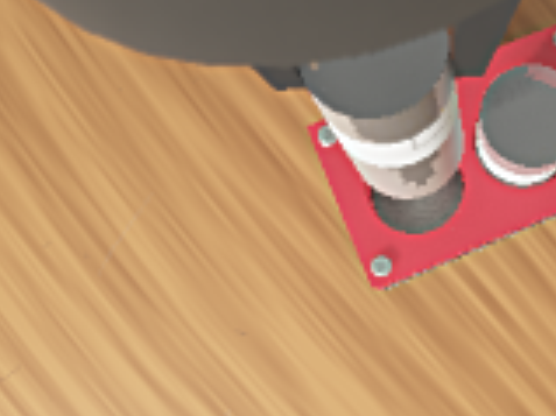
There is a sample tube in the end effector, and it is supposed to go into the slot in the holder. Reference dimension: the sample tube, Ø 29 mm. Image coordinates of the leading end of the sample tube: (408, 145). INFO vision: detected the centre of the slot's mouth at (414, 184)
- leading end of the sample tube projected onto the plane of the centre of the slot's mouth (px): (417, 170)
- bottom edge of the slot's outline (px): (413, 234)
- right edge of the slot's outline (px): (464, 184)

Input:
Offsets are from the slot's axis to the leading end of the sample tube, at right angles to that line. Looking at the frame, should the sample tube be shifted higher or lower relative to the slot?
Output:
Lower

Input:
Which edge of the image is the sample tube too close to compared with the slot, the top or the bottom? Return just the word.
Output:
top

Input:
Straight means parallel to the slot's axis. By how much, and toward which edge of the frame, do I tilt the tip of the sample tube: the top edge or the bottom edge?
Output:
6.4° toward the top edge

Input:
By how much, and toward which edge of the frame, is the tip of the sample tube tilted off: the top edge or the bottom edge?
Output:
6.4° toward the bottom edge

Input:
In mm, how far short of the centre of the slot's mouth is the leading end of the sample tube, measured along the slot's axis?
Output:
Unclear when looking along the axis: probably 30 to 58 mm. A look from the side would settle it.
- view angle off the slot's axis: 7.7 deg
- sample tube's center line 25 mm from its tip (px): (397, 115)
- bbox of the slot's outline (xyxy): [365, 135, 464, 234]
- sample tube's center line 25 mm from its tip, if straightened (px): (402, 126)
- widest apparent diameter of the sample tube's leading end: 100 px
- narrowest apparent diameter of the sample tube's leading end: 95 px

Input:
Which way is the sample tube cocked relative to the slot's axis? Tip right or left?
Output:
right

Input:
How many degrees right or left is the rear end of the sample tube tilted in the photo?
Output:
2.8° left.
